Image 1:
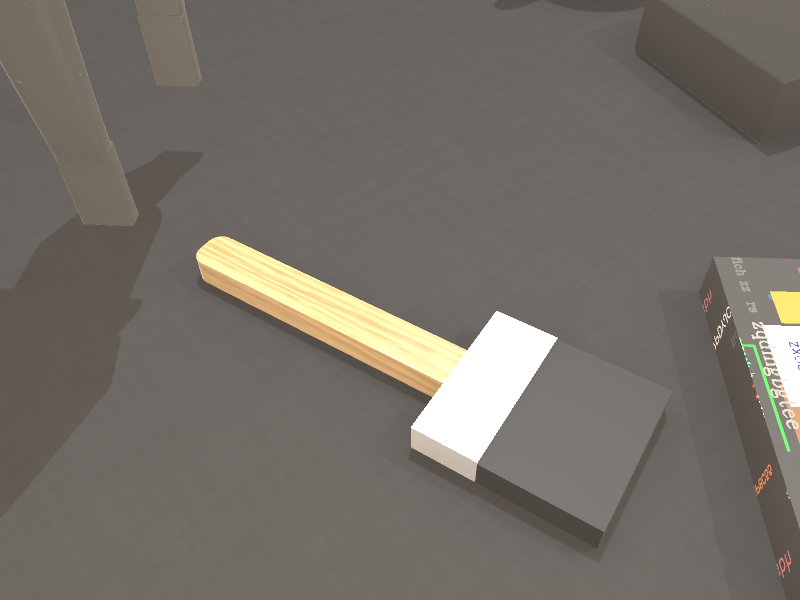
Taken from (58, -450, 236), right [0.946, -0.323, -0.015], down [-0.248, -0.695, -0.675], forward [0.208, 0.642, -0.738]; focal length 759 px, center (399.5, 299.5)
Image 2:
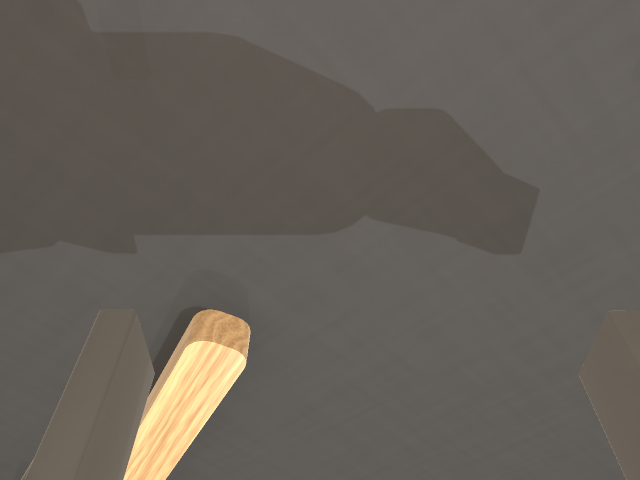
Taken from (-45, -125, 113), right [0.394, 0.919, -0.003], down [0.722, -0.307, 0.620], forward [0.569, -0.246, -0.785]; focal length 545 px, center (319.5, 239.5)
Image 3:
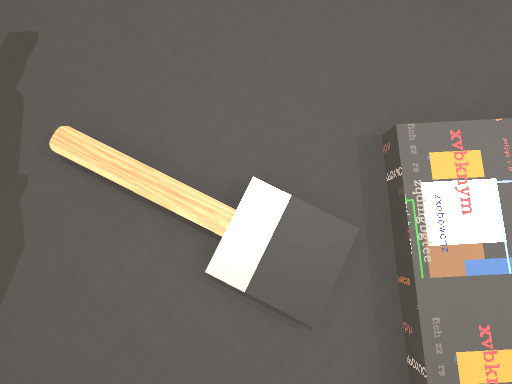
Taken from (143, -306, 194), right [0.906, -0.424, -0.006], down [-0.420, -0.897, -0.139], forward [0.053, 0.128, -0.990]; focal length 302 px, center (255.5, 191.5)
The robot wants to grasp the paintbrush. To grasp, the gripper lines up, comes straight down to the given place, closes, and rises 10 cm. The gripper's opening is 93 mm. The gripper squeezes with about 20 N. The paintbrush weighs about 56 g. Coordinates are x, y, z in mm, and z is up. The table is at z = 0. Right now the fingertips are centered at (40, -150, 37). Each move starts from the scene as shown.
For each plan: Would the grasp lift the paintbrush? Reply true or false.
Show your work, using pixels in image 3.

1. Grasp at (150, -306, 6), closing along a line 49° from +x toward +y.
Open fingertips: (247, 303) and (288, 158)
Their height above the table: 6 mm
Way in: clear.
The fingers overlap it by 7 mm from their tips.
Width at the pads: 65 mm
Once gripped, the pads press on it about 5° from head-on.
Weight: about 56 g
Center of mass: (230, 223), 25 mm horizontally from the middle of where it's gripped
The pads can hold that.
Answer: true

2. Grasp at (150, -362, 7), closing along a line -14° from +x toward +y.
Open fingertips: (231, 330) and (385, 299)
Their height above the table: 7 mm
Way in: clear.
The fingers overlap it by 5 mm from their tips.
They meet a corner or a slope.
That's too steep for friction to hold.
Answer: false
